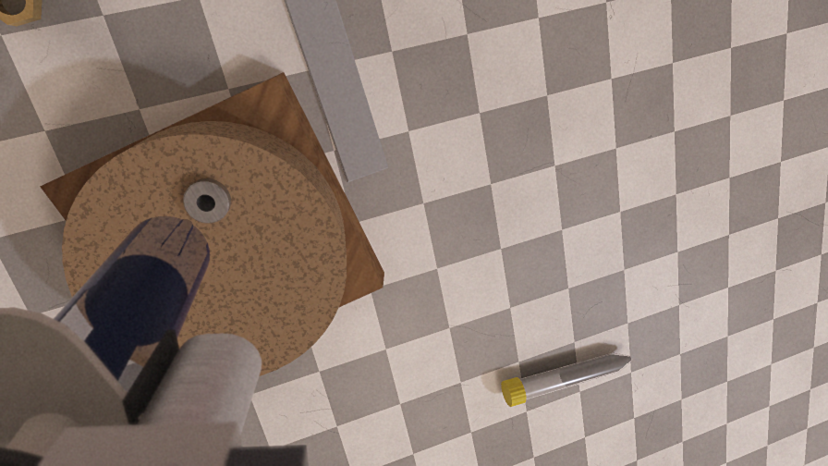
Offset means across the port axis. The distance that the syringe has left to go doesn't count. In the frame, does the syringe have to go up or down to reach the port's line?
It has to go down in the frame.
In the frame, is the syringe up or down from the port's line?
It's up from the line in the frame.
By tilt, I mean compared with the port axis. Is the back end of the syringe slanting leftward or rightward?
It slants rightward.
